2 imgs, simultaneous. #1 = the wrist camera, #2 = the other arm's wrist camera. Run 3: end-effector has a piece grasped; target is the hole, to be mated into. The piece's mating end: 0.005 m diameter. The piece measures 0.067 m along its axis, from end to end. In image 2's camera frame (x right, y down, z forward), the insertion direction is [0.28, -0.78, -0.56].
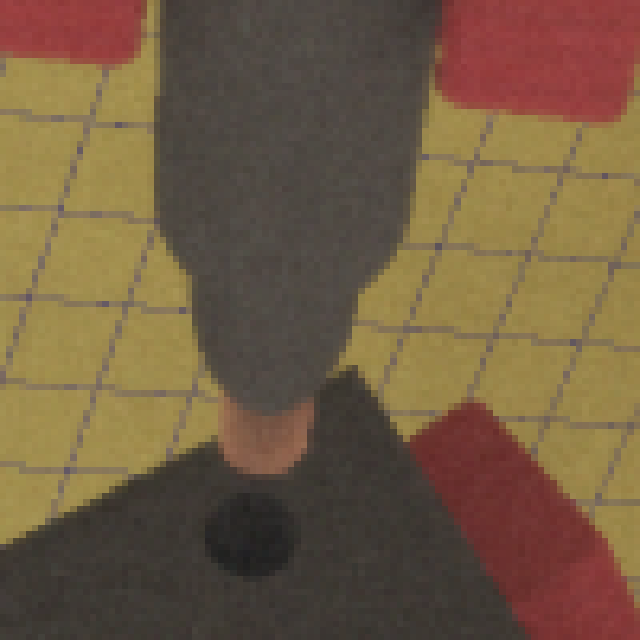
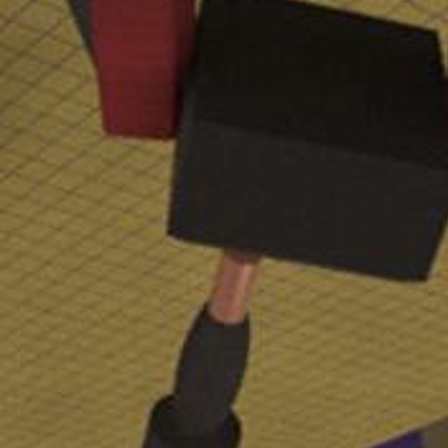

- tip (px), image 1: x=262, y=435
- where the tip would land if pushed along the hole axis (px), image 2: x=271, y=151
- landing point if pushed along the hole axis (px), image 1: x=254, y=535
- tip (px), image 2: x=243, y=252
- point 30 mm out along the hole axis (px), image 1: x=268, y=319
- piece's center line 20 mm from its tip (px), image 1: x=275, y=278
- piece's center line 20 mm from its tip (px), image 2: x=209, y=373
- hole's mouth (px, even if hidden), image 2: x=272, y=150
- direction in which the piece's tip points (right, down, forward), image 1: [-0.07, 0.43, 0.90]
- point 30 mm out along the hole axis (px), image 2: x=218, y=345
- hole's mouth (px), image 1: x=251, y=534
